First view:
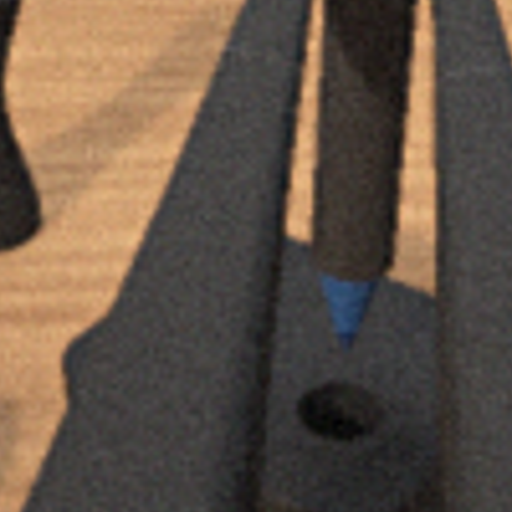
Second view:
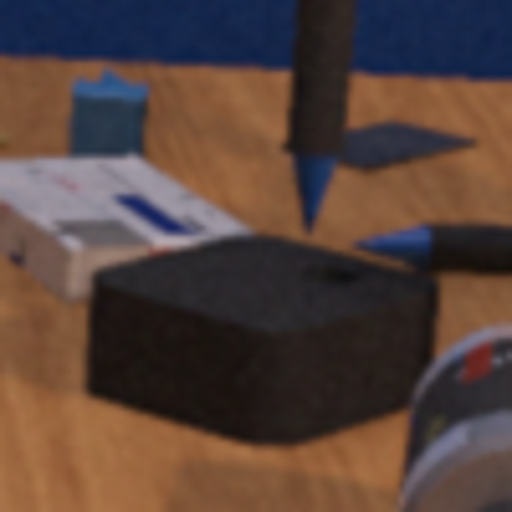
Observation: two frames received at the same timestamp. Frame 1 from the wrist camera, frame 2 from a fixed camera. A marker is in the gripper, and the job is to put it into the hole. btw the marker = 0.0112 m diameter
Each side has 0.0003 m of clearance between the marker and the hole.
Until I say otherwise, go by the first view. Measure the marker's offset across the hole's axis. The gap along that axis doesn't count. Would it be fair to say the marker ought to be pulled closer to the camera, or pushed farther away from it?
pulled

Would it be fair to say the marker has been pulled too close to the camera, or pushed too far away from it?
pushed
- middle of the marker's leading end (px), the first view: (346, 348)
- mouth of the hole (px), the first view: (340, 410)
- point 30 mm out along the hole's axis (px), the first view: (346, 239)
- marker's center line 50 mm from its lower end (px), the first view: (368, 30)
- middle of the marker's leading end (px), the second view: (308, 233)
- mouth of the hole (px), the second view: (329, 275)
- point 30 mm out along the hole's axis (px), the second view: (342, 120)
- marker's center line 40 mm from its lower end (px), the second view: (324, 24)
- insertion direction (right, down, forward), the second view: [-0.08, 0.96, 0.27]
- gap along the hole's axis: 7 mm
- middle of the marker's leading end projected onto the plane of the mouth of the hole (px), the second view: (305, 271)
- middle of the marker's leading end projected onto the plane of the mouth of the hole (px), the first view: (344, 387)
